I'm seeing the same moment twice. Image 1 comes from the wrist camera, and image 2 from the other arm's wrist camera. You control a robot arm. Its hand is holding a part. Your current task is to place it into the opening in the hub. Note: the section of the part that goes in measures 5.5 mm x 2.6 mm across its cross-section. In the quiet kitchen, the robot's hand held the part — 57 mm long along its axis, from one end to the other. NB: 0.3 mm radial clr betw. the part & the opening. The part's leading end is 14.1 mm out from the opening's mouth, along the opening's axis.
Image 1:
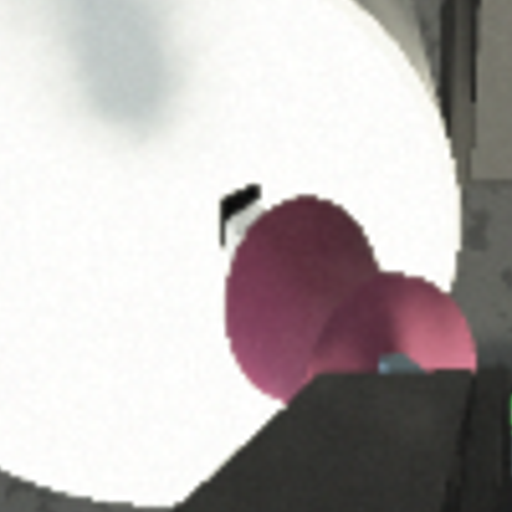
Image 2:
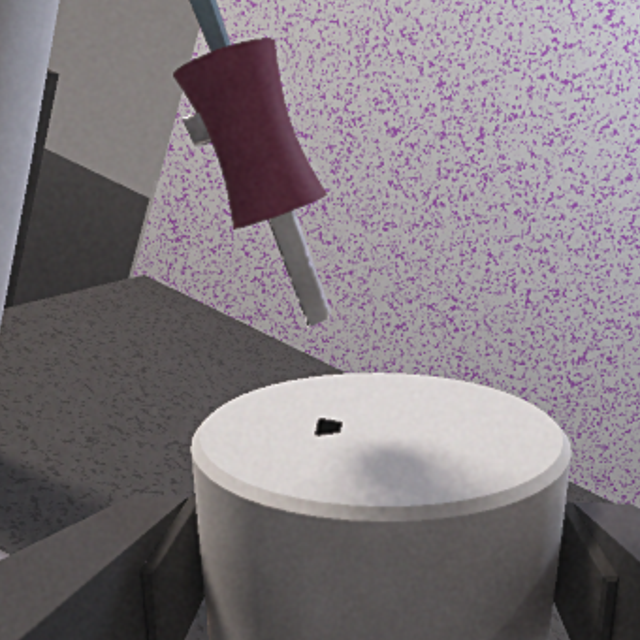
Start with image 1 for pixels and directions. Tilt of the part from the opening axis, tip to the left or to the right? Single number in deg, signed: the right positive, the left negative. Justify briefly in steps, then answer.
Tip at [243, 242]
20 mm back along its center line: [349, 347]
If it were straight, that would be at [237, 357]
The difference has a component of 112.2 px to the right
At about 17.22 px/mm, that's 112.2 / 17.22 = 6.5 mm
Its tail end leans asin(6.5 / 20) = 19° that way, so its tip points to the left
Final answer: -19
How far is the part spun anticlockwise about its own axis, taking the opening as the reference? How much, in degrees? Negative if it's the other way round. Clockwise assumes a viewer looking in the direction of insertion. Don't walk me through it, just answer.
+3
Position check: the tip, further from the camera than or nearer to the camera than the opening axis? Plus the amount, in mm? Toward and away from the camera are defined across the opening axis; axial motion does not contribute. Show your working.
Image 1: tip at [243, 242], opening at [239, 222]
Image 2: tip at [319, 318], opening at [328, 426]
Let g be the gap along the axis, d the offset away from image 1's camera, and s the offset to the right in image 1
s ≈ 0.3 mm
In image 1 it looks 1.3 mm out along the axis: 0.33 g + 0.95 d = 1.3
In image 2 it looks 11.9 mm out along the axis: 0.93 g + 0.36 d + 0.05 s = 11.9
Solving: g = 14.2 mm, d = -3.5 mm
Final answer: Nearer, 3.5 mm
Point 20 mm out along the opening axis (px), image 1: [233, 322]
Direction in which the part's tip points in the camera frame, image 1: [-0.44, -0.29, 0.85]
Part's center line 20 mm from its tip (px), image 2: [250, 130]
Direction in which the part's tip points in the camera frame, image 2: [0.32, 0.87, 0.37]
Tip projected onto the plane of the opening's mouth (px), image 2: [322, 437]
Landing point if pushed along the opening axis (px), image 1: [247, 178]
